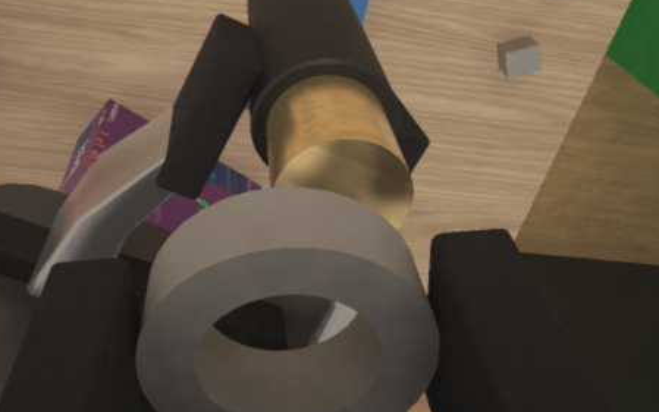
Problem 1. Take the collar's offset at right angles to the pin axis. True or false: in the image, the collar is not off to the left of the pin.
False
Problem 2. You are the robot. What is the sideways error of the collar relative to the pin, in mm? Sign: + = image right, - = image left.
-9.2 mm
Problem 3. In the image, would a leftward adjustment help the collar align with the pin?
No
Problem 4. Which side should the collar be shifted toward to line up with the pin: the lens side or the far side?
the lens side
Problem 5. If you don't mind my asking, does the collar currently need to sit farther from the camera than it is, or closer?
closer
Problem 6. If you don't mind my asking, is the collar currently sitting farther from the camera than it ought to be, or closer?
farther
